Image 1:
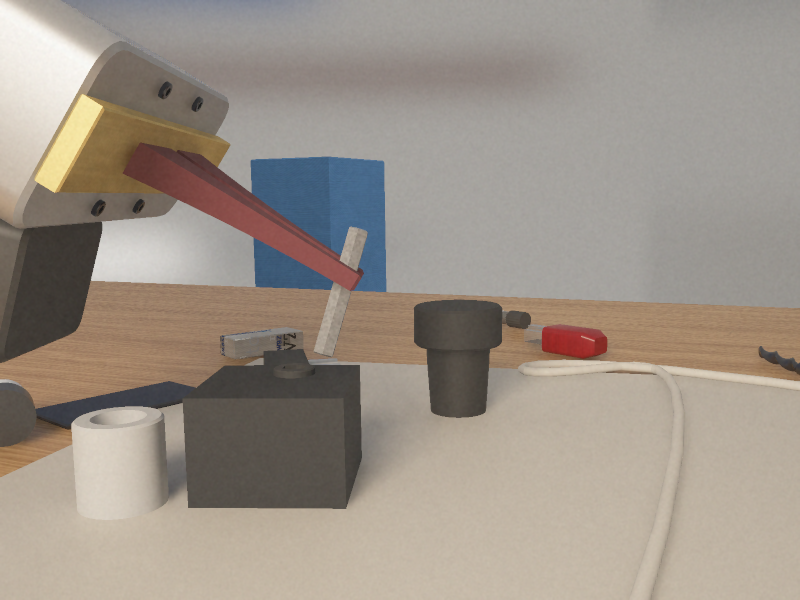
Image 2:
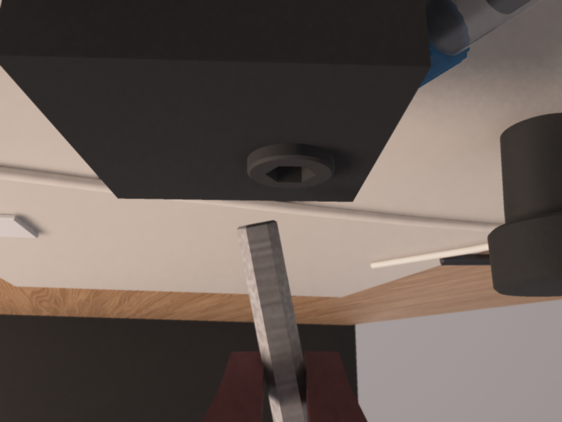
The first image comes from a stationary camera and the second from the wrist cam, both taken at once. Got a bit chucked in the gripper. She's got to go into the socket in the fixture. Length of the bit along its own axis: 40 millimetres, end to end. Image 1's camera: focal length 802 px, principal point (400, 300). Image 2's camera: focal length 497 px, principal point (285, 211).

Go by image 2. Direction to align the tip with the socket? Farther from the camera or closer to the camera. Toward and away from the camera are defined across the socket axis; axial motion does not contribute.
closer
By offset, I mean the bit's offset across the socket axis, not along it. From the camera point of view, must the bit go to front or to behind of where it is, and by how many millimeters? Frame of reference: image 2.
To front, 9.7 mm
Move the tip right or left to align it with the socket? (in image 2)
right
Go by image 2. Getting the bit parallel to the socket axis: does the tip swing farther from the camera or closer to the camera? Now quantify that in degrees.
farther, 16 degrees
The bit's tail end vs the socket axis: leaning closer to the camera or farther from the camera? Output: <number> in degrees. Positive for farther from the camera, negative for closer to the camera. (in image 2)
16
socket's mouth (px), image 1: (294, 367)
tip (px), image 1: (322, 355)
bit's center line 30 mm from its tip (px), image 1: (350, 259)
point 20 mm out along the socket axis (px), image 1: (292, 302)
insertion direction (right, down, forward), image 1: [0.01, 0.99, 0.13]
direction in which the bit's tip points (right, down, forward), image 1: [-0.27, 0.96, -0.06]
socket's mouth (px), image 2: (290, 174)
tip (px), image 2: (256, 223)
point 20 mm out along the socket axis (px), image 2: (291, 314)
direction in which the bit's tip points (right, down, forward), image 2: [-0.19, -0.98, 0.00]
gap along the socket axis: 4.7 mm
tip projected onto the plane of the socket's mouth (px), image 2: (256, 195)
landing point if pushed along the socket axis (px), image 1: (323, 370)
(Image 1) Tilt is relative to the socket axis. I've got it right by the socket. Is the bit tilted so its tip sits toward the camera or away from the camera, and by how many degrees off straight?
Tip toward the camera, 9°
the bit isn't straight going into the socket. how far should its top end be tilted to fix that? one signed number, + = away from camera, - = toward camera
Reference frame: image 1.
-9°
